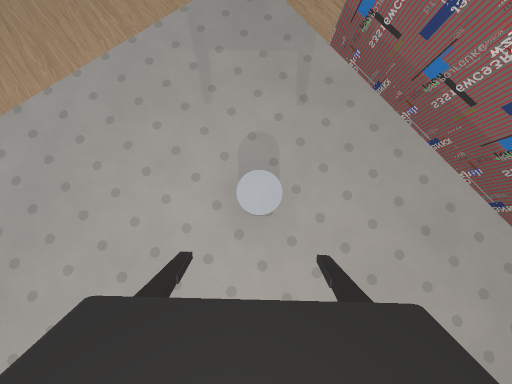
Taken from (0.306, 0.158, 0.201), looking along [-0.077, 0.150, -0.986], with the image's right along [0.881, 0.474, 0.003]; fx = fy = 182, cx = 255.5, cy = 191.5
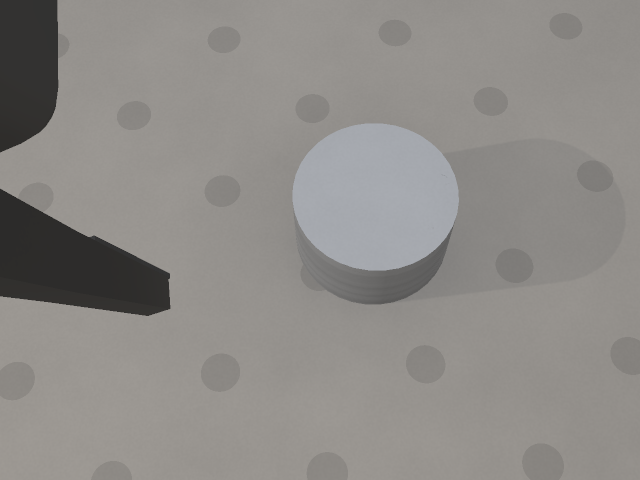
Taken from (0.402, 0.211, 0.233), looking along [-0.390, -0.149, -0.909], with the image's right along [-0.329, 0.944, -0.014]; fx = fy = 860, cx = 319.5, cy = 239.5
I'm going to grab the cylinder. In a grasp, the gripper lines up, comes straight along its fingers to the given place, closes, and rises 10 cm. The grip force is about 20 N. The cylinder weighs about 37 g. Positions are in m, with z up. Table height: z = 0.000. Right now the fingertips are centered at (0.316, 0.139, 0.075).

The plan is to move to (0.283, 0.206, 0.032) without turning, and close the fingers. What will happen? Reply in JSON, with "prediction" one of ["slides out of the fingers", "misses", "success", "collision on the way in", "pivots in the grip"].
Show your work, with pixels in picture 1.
Open fingertips: (215, 165) and (300, 167)
Their height above the table: 0.032 m
Way in: clear.
Between the pads: nothing. They close 0.014 m to the side of it.
Answer: {"prediction": "misses"}
